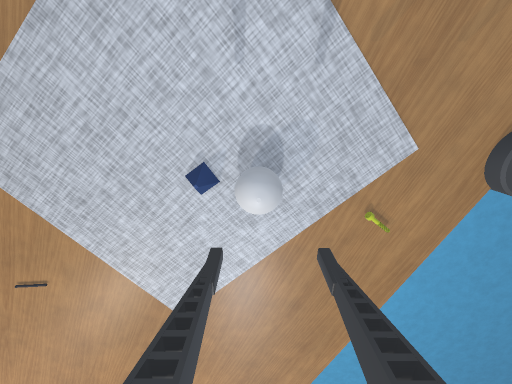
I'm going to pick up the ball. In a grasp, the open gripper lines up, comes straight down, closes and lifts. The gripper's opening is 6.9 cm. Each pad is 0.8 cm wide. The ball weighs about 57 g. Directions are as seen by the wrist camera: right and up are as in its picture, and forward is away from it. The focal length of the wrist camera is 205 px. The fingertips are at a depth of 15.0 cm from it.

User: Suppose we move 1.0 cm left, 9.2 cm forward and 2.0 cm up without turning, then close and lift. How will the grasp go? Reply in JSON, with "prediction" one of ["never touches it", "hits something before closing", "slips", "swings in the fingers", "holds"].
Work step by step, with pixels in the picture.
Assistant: Open fingertips: (227, 213) and (285, 213)
Their height above the table: 3.7 cm
Way in: clear.
The fingers overlap it by 0.9 cm from their tips.
They meet a corner or a slope.
That's too steep for friction to hold.
Answer: {"prediction": "slips"}
